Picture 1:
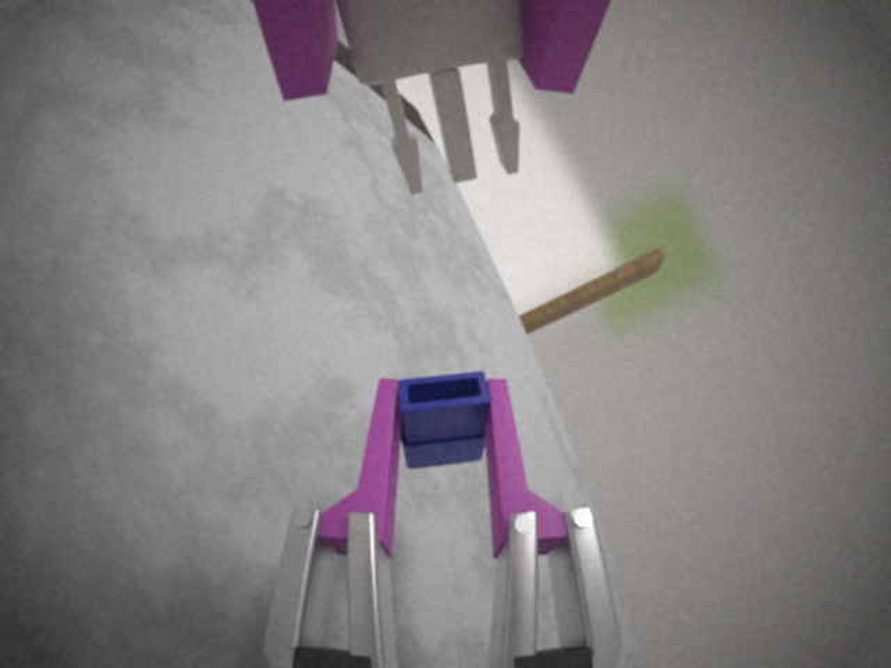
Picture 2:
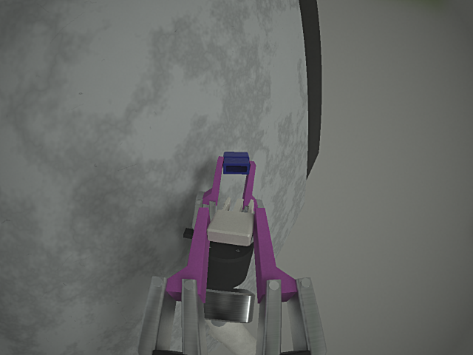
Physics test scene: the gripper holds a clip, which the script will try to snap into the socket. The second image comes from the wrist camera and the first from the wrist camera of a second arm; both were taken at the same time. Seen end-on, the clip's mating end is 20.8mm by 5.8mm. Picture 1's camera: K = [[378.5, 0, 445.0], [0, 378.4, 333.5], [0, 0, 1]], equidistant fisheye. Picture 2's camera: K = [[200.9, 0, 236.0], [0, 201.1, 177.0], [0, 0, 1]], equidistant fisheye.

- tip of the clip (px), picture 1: (462, 175)
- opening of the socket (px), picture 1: (444, 390)
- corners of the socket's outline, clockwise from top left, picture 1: (406, 384), (477, 376), (482, 395), (408, 403)
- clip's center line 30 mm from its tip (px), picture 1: (429, 4)
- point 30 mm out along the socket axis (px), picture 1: (446, 319)
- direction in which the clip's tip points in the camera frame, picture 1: [0.18, 0.64, 0.75]
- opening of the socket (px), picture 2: (236, 169)
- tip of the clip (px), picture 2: (240, 201)
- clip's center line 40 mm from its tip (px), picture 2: (228, 236)
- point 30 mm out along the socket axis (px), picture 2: (236, 180)
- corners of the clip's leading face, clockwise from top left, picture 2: (227, 197), (253, 199), (253, 206), (227, 204)
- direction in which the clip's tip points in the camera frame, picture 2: [0.18, -0.36, 0.91]
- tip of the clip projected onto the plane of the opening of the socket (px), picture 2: (238, 170)
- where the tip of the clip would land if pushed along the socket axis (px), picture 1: (451, 393)
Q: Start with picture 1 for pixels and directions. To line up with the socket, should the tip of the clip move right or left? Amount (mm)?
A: left, 2 mm
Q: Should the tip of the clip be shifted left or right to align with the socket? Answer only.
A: left
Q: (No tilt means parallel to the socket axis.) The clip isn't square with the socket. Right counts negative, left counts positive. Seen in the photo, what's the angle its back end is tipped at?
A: 11°
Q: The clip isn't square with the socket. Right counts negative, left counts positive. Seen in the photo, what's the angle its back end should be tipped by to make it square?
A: -11°
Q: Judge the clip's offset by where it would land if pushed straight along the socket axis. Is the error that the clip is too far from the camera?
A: No
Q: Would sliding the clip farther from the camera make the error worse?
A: No
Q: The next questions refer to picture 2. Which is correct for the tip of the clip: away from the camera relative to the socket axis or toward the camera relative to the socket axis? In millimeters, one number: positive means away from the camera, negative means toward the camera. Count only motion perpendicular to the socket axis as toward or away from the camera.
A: +2
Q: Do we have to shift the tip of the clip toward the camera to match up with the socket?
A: yes
